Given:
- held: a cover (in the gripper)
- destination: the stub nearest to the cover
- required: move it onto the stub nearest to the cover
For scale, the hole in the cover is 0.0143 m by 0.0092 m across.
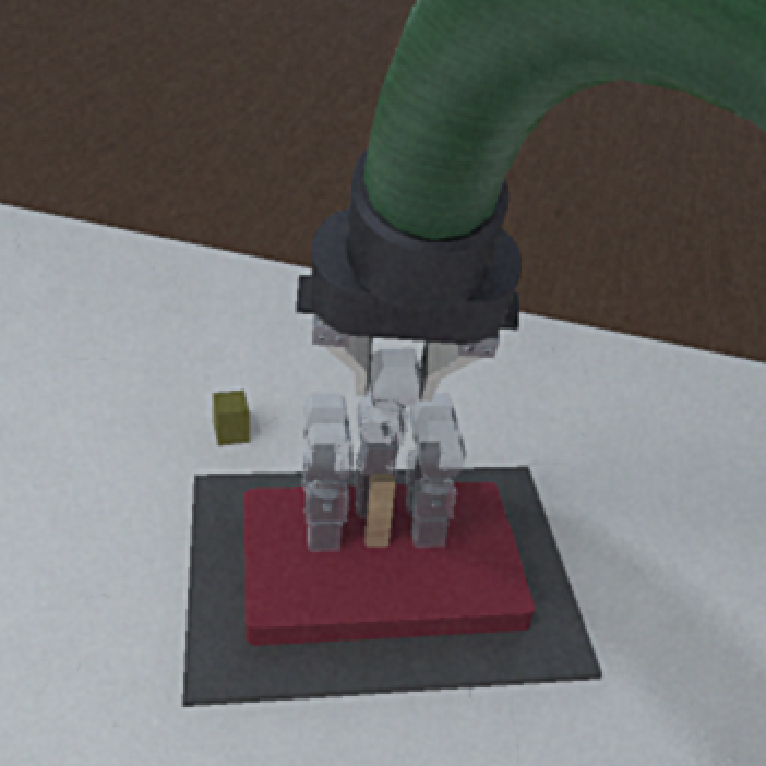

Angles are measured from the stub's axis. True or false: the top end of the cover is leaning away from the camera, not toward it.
False
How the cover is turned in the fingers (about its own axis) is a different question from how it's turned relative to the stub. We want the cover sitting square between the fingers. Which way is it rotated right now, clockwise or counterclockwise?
Right now it's rotated counterclockwise, by 10°.
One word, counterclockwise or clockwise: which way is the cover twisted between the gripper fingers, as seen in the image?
counterclockwise
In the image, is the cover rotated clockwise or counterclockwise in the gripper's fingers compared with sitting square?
counterclockwise
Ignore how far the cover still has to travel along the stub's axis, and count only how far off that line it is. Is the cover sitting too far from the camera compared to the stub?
No
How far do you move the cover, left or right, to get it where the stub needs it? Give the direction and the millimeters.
5.0 mm right
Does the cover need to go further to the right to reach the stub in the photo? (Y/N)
Y
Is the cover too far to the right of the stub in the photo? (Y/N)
N
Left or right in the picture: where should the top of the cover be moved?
Left
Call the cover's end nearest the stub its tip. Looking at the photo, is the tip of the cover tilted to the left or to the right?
To the left.
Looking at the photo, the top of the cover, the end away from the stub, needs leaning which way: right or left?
left
